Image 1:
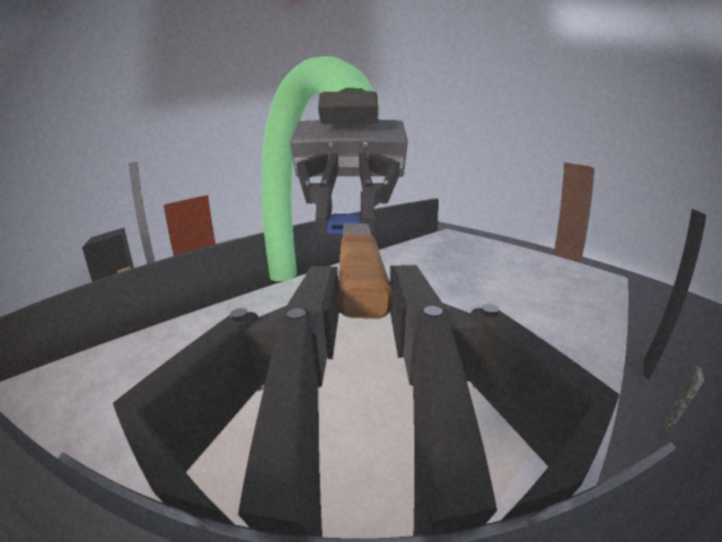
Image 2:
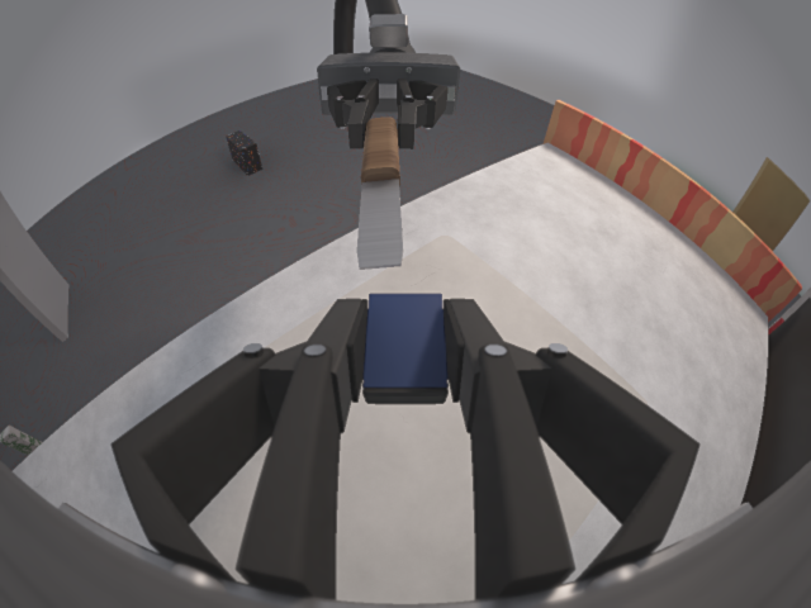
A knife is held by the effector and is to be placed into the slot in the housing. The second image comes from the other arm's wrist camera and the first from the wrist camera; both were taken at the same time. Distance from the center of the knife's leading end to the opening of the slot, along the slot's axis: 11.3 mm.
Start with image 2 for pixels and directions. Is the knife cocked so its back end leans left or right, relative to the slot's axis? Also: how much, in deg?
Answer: 3° left

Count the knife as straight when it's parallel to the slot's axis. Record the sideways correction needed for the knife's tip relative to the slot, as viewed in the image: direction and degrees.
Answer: Left, 3°

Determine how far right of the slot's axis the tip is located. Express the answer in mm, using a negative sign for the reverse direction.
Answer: -9.5

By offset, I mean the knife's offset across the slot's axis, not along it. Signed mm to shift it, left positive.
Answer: -9.5 mm

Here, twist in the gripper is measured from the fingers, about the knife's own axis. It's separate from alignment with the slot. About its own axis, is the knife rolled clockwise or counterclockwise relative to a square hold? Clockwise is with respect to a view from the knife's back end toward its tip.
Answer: clockwise

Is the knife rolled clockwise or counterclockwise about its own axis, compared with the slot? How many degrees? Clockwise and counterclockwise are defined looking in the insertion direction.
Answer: 4° clockwise

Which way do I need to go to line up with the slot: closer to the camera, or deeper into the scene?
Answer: Deeper into the scene.

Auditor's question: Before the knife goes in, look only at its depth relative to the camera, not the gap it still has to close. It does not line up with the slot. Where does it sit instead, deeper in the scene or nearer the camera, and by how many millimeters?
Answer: Nearer the camera, 4.8 mm

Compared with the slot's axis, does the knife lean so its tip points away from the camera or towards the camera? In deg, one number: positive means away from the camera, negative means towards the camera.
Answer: -1
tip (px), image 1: (355, 223)
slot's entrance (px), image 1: (343, 227)
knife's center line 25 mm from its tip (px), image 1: (356, 232)
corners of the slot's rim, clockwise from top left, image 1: (332, 225), (355, 225), (355, 229), (332, 229)
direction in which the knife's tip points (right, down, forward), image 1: [-0.05, -0.37, 0.93]
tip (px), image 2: (380, 267)
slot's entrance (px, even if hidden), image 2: (405, 300)
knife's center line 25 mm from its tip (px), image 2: (380, 222)
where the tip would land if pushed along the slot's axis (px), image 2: (378, 292)
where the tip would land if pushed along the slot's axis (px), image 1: (355, 221)

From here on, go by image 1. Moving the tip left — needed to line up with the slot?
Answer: yes

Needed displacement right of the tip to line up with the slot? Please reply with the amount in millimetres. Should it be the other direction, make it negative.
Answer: -9.2
